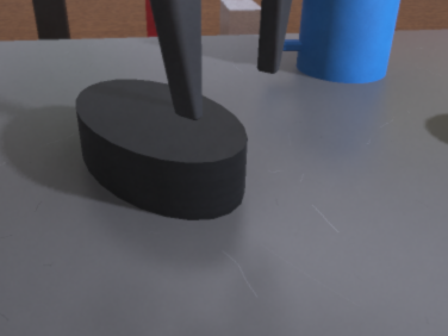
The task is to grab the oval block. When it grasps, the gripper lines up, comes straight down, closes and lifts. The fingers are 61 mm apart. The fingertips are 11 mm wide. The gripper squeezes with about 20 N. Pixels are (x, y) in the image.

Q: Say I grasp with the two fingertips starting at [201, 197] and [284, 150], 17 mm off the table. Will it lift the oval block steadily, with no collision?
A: No
